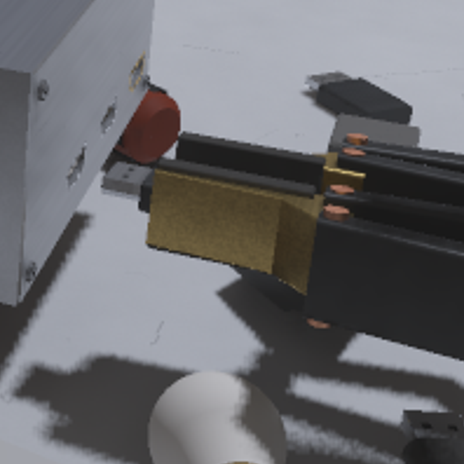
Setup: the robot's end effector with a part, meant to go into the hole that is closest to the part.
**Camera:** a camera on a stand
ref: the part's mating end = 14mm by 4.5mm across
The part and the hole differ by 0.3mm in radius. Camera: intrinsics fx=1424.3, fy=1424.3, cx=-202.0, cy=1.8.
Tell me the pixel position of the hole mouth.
[76, 169]

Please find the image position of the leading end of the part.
[108, 178]

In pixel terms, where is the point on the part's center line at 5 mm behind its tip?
[130, 182]

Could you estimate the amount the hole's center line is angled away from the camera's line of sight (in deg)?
78 degrees

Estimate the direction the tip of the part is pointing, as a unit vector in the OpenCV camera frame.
[-0.90, -0.15, 0.41]

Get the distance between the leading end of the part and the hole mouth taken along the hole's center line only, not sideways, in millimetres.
8 mm

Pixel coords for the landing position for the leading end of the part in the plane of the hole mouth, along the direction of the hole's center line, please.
[75, 172]

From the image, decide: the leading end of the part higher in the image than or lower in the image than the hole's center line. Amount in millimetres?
Lower, 1 mm

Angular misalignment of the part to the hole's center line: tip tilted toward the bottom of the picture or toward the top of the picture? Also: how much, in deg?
0 degrees

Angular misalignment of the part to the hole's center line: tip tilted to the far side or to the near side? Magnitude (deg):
Far side, 1 degree

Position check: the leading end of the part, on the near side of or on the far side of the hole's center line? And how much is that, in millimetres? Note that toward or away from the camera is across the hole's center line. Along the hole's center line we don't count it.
Unclear from this view: probably between 9 mm to the near side and 2 mm to the far side. A closer look or another angle would help.
